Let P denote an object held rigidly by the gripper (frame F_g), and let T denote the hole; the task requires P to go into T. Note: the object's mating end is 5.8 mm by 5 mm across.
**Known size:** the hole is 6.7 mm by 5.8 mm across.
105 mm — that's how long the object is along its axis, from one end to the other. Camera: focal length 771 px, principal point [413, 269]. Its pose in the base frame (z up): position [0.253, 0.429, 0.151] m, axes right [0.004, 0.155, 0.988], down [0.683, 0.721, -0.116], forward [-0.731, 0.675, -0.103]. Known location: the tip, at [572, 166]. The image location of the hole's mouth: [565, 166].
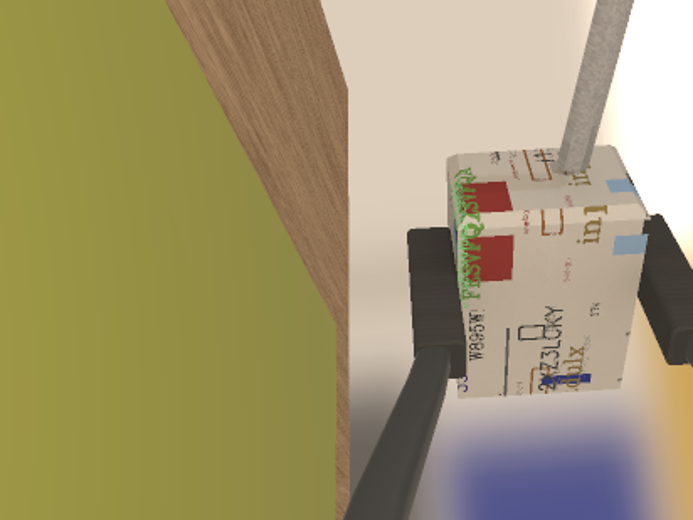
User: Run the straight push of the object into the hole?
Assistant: Not yet. Tilt the object's rear end 8 degrees left, pivoting on its tip. Turn it 15 degrees clockwise, as seen from its rear end. Shift the object 1.2 mm left and 4.5 mm farther from the camera. Then slide it straight in.

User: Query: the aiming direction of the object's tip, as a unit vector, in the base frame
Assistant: [0.07, 0.97, -0.25]

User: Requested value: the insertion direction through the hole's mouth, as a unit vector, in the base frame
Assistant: [0.08, 0.99, -0.11]

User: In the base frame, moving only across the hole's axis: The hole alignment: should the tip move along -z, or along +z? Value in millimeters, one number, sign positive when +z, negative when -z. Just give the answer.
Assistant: -0.3

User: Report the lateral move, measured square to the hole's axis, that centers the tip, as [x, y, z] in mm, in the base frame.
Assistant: [-4.7, 0.3, -0.3]
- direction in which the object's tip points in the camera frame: [-0.09, 0.77, 0.63]
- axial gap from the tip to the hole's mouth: 2.9 mm
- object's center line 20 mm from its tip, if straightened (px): [582, 64]
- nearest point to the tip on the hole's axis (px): [566, 154]
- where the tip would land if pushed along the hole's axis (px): [570, 179]
